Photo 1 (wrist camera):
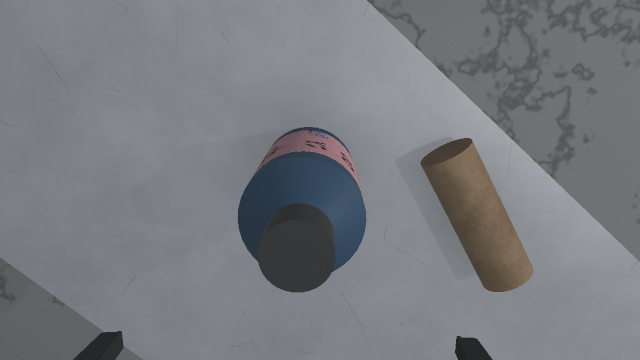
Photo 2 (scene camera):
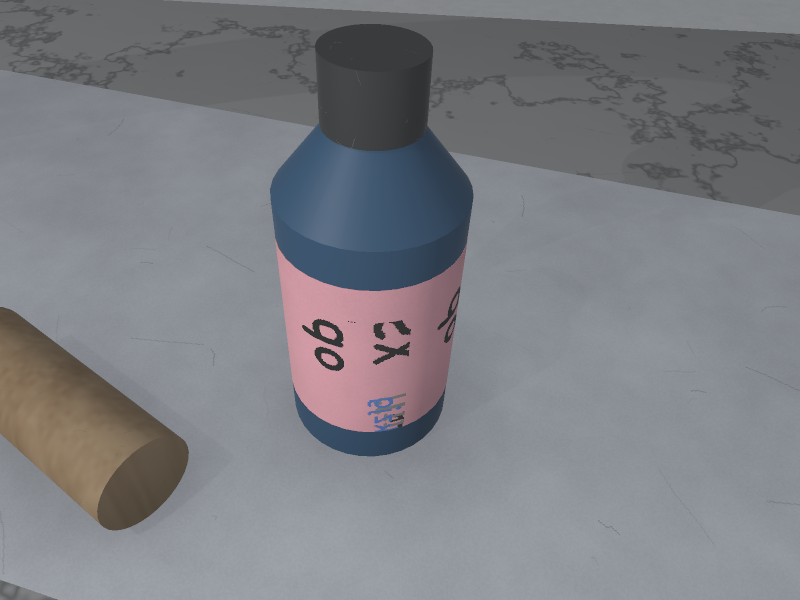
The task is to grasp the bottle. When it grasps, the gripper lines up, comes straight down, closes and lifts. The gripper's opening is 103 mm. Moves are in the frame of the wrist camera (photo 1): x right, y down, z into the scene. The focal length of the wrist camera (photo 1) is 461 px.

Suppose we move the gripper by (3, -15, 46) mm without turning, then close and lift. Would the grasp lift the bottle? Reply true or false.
false

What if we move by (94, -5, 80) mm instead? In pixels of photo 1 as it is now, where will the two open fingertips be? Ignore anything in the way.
(387, 271) and (600, 274)

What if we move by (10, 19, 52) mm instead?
(197, 342) and (441, 346)

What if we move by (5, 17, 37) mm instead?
(176, 350) and (440, 354)

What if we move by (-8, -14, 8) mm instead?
(109, 287) and (425, 292)

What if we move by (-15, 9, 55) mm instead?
(142, 315) and (382, 319)

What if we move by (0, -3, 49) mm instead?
(173, 291) and (420, 294)

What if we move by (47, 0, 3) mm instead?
(274, 335) and (601, 340)
